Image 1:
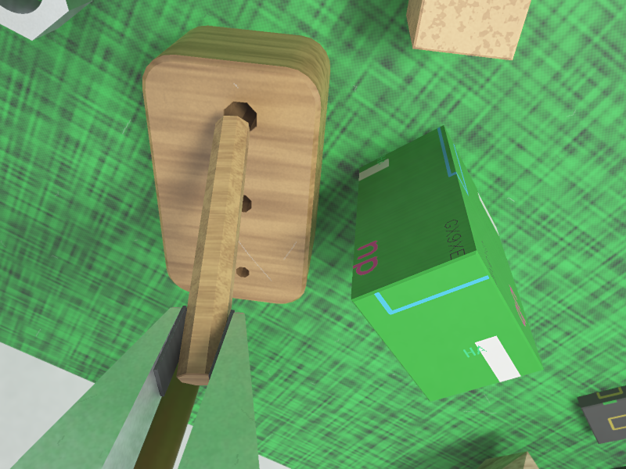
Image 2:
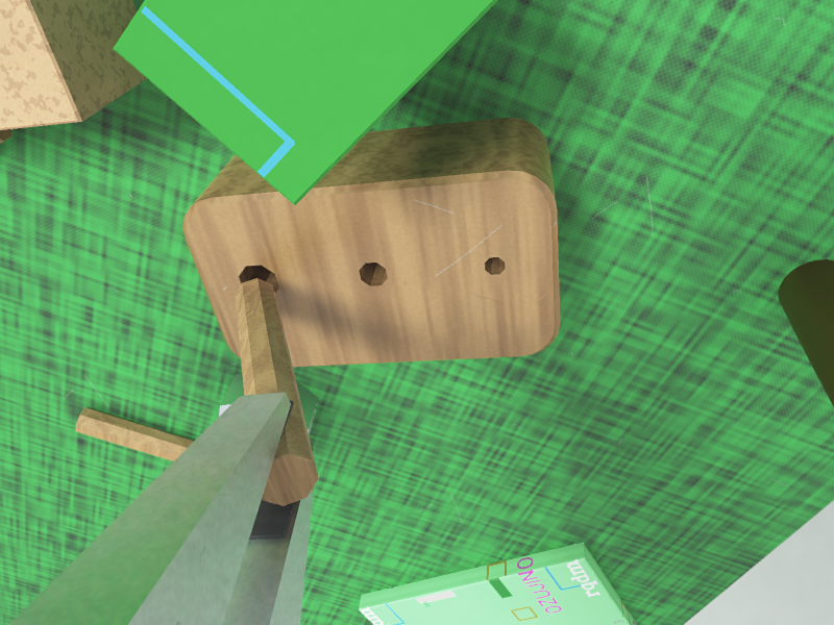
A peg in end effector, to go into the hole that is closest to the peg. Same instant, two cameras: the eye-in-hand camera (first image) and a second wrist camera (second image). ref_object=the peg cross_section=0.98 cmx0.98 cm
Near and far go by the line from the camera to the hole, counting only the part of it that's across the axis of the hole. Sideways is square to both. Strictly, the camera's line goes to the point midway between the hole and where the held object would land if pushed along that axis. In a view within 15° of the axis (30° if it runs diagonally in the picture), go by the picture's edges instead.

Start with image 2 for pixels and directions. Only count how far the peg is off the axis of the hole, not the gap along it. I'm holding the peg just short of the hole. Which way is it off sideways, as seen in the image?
Right.
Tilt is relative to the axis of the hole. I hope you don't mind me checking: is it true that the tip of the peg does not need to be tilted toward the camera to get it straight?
No
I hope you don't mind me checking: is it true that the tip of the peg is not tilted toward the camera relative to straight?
Yes
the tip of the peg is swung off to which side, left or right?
left
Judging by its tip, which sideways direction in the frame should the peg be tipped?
Right
